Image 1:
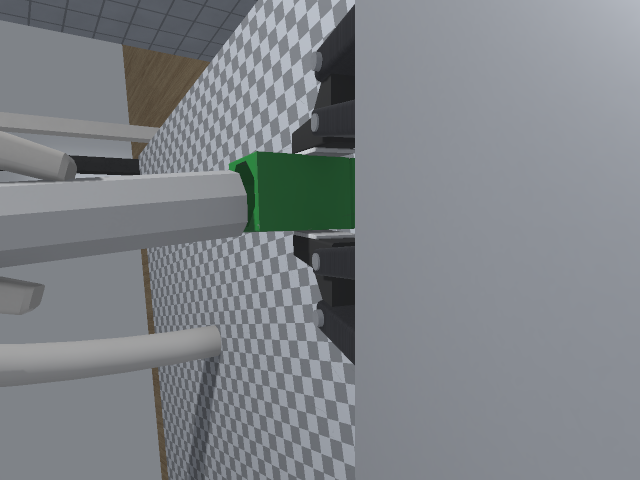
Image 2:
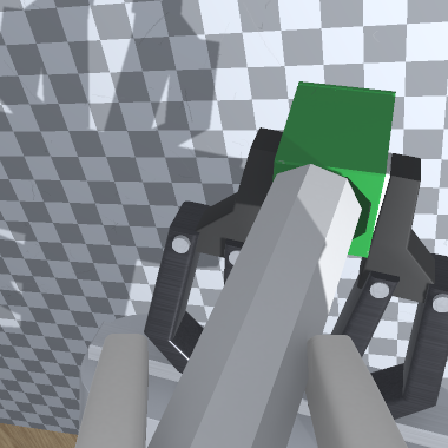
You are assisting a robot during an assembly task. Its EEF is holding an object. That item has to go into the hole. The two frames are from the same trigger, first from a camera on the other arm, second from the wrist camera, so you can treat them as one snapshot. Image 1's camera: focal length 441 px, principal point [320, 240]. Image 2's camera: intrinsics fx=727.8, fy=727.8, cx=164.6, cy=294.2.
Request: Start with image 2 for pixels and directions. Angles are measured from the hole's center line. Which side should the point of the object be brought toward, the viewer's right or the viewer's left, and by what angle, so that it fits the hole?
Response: The viewer's left, 5°
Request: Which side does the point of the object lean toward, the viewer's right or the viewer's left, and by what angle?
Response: The viewer's right, 5°
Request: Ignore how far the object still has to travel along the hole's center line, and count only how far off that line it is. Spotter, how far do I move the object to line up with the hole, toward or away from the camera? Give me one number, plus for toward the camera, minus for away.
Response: -2.2 mm
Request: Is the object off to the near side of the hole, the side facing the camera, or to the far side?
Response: near
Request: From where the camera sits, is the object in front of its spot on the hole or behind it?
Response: in front
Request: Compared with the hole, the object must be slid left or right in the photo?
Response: Right
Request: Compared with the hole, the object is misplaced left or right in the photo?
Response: Left
